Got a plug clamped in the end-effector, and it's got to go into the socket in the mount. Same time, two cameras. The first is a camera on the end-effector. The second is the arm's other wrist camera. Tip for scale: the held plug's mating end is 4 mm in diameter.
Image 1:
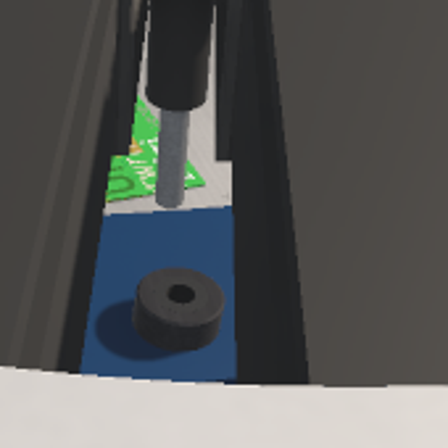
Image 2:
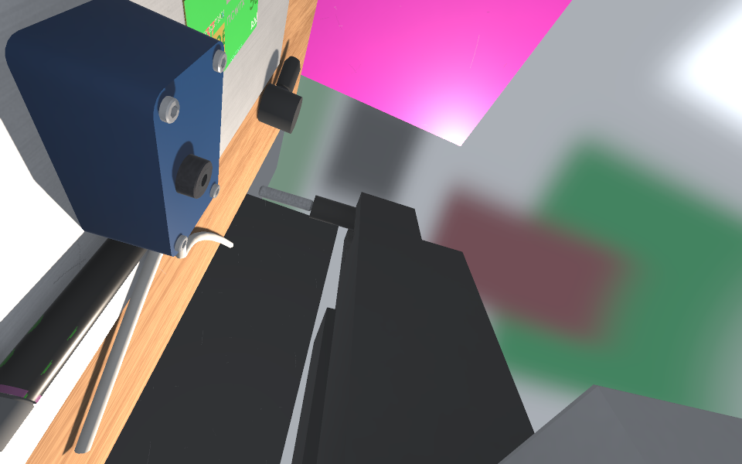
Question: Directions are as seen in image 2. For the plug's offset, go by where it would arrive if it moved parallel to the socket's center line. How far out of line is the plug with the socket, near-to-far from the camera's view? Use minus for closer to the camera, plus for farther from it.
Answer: -3 mm
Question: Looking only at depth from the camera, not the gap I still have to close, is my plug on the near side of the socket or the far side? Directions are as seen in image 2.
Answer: It's on the near side.
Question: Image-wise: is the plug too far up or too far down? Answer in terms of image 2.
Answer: Too far up
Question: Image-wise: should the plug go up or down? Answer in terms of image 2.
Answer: Down
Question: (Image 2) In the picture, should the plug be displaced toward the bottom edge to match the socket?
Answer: Yes
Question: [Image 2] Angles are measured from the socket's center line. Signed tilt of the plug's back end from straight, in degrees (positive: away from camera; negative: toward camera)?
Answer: -2°
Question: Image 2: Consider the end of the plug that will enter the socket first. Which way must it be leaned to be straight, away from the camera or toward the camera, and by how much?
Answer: Toward the camera, 2°
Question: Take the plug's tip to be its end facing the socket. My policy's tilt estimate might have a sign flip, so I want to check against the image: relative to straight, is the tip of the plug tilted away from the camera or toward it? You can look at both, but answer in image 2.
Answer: The tip is tilted away from the camera.
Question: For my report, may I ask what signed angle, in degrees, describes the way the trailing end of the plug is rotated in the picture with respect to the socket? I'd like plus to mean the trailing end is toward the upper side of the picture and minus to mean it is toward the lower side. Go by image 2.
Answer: +3°
